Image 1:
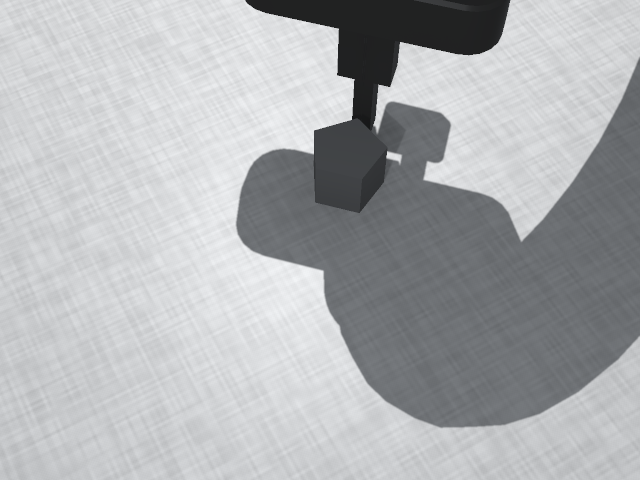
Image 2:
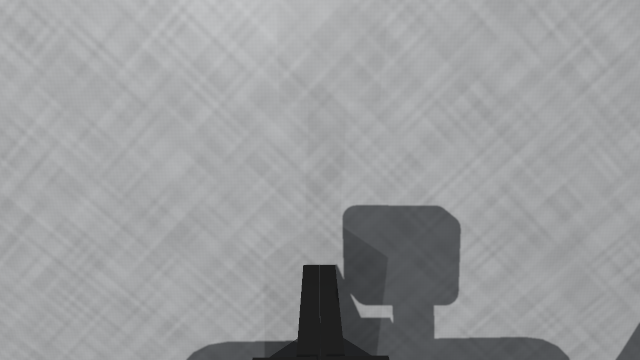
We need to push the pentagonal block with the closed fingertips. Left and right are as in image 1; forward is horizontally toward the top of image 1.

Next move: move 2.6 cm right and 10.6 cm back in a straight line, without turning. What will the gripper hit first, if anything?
The pentagonal block
